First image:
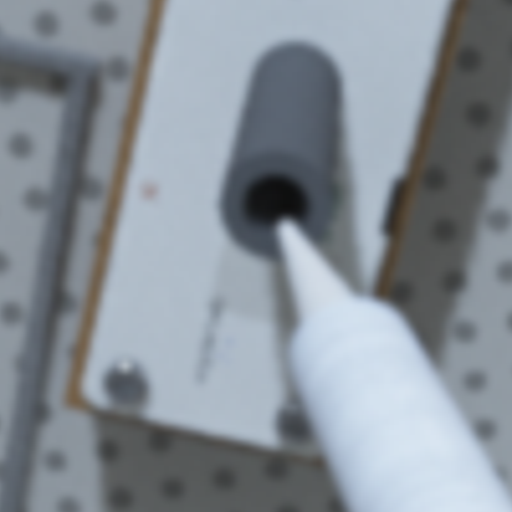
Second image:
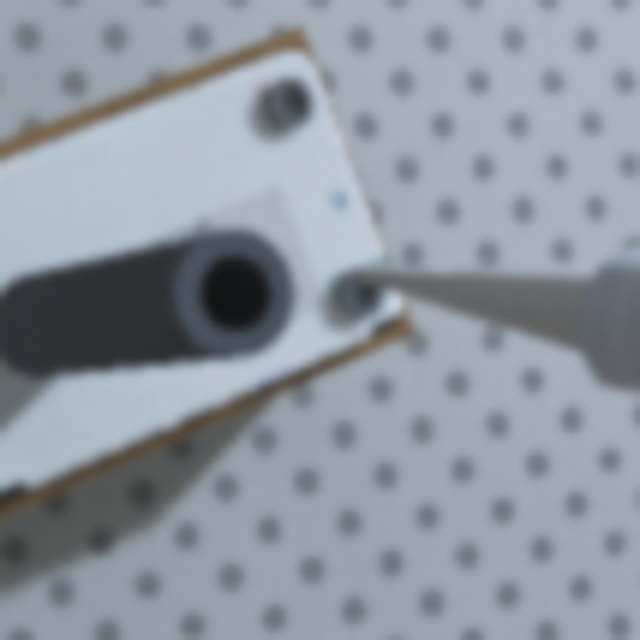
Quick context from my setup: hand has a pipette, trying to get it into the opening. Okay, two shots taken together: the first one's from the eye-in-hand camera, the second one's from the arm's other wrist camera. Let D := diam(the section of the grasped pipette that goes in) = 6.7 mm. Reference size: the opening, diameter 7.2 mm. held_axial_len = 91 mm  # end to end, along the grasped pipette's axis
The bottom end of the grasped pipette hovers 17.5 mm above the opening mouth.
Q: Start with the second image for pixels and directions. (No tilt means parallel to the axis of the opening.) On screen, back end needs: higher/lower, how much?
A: Higher, 11°

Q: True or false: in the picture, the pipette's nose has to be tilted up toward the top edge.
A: False

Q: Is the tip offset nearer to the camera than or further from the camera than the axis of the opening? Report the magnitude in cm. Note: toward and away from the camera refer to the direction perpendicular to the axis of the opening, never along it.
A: further, 0.38 cm

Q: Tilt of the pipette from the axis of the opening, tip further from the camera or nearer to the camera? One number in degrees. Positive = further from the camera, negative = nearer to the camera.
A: -5

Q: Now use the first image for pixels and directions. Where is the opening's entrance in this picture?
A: [276, 206]

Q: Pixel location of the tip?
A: [285, 228]

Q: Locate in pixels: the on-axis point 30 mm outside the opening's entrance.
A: [259, 305]

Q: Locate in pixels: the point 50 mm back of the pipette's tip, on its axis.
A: [393, 439]

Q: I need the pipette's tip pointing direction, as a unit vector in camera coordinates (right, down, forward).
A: [-0.25, -0.37, 0.89]

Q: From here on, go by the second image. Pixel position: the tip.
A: [364, 274]

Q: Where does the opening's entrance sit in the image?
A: [235, 293]

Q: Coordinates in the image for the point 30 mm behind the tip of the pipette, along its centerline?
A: [598, 313]

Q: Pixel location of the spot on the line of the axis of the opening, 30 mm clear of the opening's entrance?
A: [397, 267]

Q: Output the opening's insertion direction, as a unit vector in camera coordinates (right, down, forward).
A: [-0.37, 0.00, 0.93]

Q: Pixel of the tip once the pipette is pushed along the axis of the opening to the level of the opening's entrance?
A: [273, 289]

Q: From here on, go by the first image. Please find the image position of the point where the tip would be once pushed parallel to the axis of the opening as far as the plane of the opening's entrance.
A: [293, 176]

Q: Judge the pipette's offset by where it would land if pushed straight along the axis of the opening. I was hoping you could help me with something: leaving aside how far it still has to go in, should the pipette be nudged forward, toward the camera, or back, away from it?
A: back

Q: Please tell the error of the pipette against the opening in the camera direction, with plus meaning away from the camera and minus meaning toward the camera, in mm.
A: -3.5 mm
